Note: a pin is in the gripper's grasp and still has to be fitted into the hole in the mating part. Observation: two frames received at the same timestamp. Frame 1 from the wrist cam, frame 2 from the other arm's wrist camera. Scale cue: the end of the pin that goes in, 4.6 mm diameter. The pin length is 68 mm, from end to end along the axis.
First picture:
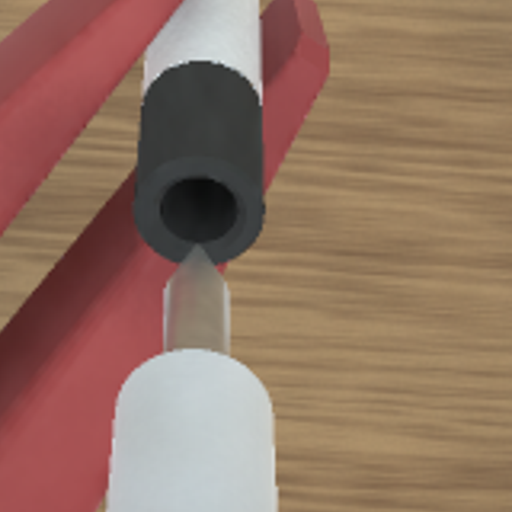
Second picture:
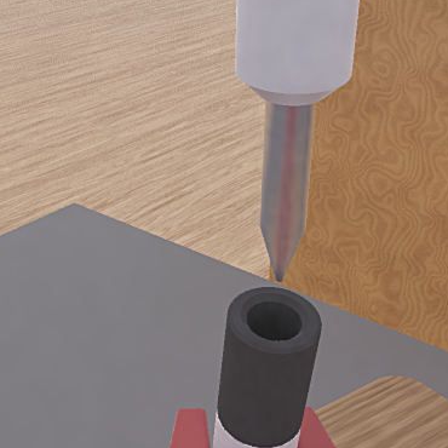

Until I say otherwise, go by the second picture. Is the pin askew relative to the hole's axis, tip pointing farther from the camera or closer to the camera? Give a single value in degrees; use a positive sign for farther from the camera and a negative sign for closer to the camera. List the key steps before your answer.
If it were straight, the pin would be seen about 49° from end-on
It's seen about 53° from end-on
Its back end leans 53 - 49 = 4° farther from the camera, so its tip points closer to the camera
Answer: -4
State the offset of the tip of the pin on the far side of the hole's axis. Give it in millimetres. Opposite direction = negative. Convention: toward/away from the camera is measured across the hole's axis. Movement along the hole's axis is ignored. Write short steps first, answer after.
The second picture: tip at [279, 280], hole at [274, 316]
The first picture: tip at [197, 249], hole at [198, 214]
Let g be the gap along the axis, d the offset away from the second picture's camera, and s the offset to the right in the second picture
s ≈ -0.1 mm
In the second picture it looks 3.8 mm out along the axis: 0.73 g + 0.69 d = 3.8
In the first picture it looks 2.6 mm out along the axis: 0.53 g - 0.54 d + 0.65 s = 2.6
Solving: g = 5.1 mm, d = 0.1 mm
Answer: 0.1
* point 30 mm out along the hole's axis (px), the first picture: [192, 462]
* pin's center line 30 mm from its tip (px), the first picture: [192, 475]
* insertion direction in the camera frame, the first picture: [0.11, -0.47, 0.88]
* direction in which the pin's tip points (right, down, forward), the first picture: [0.11, -0.39, 0.92]
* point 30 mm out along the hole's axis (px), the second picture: [314, 63]
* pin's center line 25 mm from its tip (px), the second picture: [293, 52]
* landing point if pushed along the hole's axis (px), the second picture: [273, 315]
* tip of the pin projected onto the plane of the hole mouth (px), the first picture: [198, 213]
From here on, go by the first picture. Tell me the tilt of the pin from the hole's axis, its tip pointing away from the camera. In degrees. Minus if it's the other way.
5
